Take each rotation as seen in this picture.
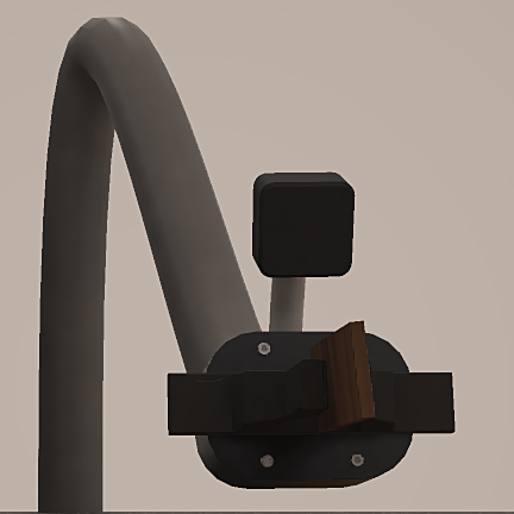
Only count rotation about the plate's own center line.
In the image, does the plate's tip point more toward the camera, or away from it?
toward
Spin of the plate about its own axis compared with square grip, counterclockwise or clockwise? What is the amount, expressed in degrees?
counterclockwise, 6°
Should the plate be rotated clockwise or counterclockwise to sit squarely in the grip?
clockwise
